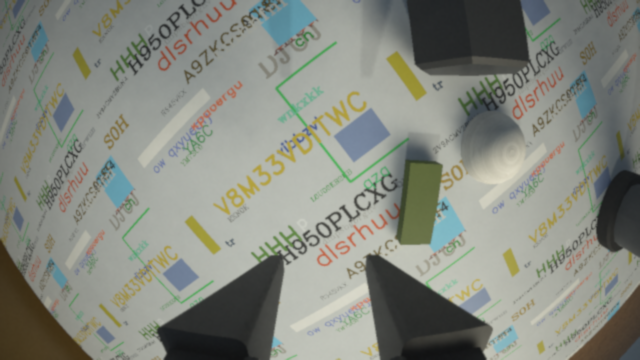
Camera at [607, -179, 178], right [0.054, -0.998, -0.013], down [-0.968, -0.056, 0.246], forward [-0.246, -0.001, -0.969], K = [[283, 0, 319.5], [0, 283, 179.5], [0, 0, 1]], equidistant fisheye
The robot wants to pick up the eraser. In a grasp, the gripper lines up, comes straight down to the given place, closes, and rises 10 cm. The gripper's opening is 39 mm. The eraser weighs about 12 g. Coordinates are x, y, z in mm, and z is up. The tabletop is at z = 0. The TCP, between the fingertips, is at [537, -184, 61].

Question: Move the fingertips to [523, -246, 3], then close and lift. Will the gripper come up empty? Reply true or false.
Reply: false

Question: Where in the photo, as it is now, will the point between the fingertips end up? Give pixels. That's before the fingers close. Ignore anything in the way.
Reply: [410, 239]

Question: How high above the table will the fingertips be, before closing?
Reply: 3 mm
